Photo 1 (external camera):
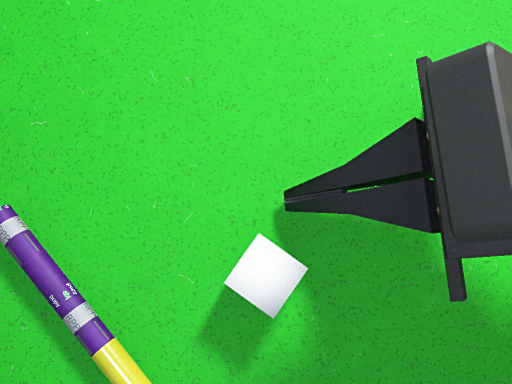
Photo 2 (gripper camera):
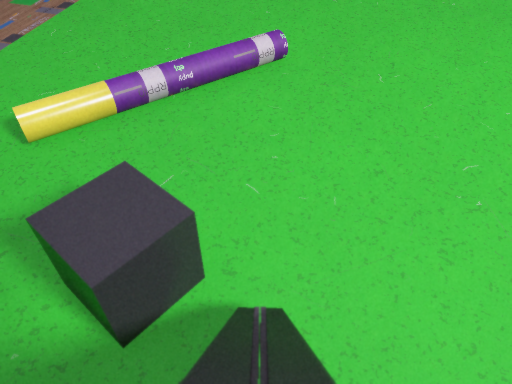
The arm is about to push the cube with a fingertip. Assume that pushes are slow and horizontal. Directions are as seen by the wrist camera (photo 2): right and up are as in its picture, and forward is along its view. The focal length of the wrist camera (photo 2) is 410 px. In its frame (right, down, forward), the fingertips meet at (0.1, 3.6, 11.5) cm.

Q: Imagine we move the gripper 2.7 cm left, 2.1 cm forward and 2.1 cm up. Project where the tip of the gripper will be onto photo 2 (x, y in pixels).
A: (177, 237)

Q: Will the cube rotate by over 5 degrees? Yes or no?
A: Yes

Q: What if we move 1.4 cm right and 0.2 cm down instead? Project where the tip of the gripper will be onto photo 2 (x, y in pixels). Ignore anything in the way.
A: (311, 327)
